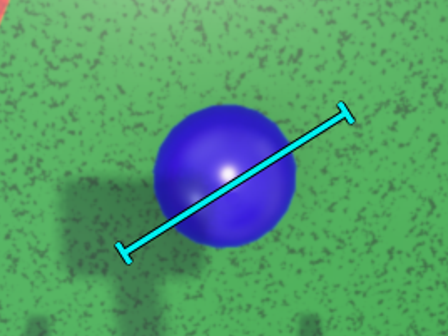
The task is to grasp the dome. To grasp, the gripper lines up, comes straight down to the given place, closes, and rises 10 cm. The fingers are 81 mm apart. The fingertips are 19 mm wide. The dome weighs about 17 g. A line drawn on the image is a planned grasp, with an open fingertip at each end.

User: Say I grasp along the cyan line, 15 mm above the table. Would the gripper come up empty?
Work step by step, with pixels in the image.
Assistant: Open fingertips: (123, 253) and (346, 112)
Way in: clear.
The fingers overlap it by 9 mm from their tips.
They meet a corner or a slope.
That's too steep for friction to hold.
Answer: Yes
